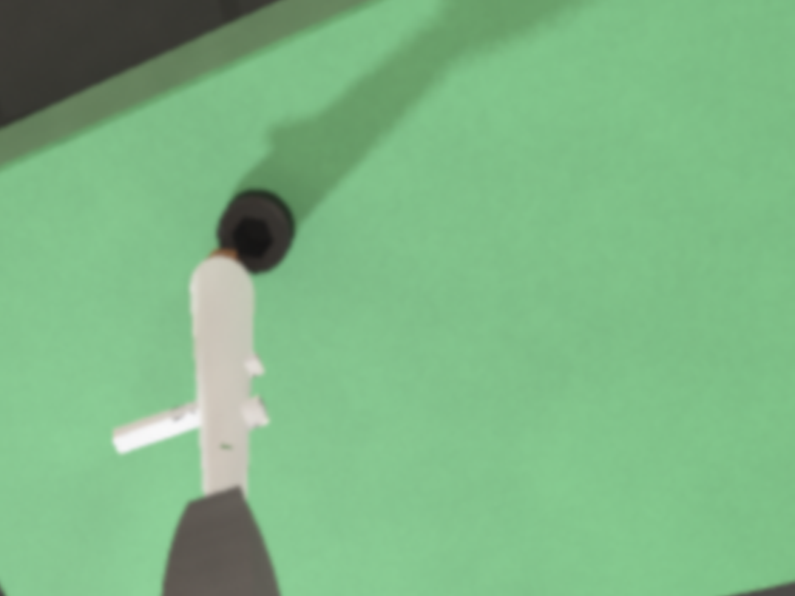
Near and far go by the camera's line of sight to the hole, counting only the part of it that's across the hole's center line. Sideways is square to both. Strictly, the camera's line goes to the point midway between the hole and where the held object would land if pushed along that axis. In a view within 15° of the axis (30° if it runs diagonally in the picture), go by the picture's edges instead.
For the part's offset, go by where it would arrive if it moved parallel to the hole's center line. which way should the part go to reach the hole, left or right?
right
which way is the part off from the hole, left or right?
left
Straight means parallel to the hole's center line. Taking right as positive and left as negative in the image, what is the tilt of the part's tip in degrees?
-15°
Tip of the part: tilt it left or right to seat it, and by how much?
Right by 15°
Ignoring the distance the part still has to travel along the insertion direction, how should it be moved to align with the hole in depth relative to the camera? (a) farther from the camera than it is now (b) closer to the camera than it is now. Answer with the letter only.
b
